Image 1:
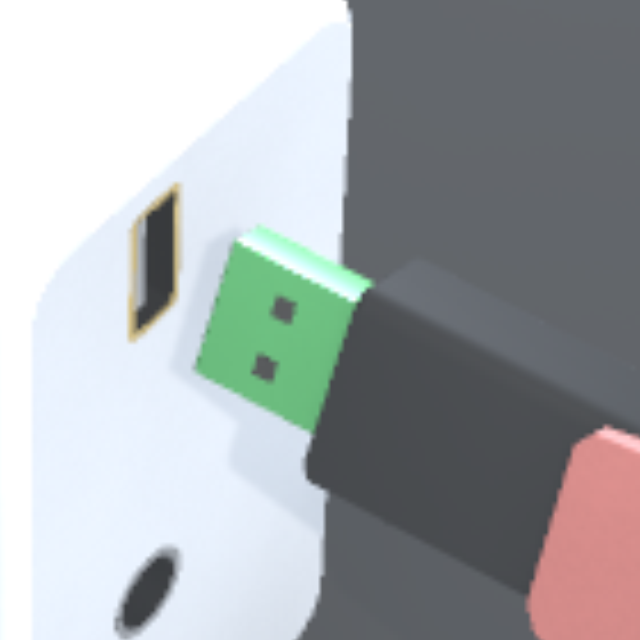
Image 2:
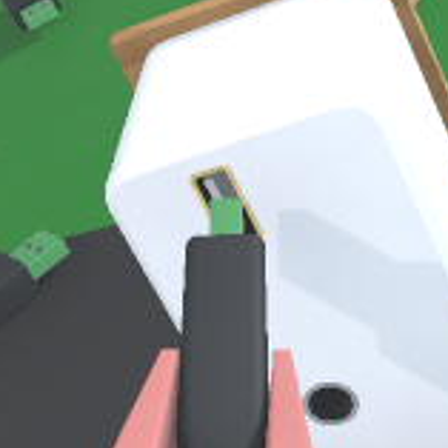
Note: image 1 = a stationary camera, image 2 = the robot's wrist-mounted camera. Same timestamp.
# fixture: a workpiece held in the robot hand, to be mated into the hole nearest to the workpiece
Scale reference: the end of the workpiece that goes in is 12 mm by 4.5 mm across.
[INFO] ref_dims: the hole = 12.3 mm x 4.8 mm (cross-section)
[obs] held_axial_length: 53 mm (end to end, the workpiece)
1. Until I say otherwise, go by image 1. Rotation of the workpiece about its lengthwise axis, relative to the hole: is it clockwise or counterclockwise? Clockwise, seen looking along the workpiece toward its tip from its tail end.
clockwise
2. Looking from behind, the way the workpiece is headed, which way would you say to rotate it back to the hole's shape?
Counterclockwise.
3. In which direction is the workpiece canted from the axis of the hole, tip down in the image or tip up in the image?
down
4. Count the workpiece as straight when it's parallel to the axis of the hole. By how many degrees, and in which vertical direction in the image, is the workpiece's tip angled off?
2° down
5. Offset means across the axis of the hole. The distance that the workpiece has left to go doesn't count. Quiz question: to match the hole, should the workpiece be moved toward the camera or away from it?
Toward it
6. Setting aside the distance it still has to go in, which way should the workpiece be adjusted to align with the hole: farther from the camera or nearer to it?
Nearer
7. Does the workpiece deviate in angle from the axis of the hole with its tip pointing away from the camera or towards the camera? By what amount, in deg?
towards, 5 degrees
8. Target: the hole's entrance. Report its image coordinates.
(154, 263)
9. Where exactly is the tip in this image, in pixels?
(225, 297)
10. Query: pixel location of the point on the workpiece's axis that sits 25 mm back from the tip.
(502, 442)
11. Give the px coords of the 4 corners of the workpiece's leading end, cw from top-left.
(232, 239), (260, 222), (219, 354), (191, 372)
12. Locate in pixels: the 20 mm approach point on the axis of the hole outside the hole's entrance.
(362, 381)
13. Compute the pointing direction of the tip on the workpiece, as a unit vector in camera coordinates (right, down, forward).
[-0.85, -0.45, 0.28]
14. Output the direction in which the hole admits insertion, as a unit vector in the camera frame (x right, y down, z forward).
[-0.81, -0.46, 0.35]
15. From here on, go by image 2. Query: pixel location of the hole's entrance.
(226, 207)
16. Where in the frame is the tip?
(227, 233)
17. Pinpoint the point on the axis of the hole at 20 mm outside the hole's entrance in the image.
(212, 293)
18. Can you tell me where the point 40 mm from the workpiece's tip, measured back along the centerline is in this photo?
(225, 437)
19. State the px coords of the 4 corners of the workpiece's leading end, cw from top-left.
(209, 198), (242, 197), (245, 267), (213, 268)
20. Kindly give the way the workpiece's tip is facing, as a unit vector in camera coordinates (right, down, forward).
[-0.06, -0.47, 0.88]
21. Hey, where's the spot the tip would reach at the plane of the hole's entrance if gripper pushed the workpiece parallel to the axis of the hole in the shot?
(232, 207)
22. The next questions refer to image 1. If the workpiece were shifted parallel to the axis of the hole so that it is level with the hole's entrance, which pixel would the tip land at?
(160, 260)
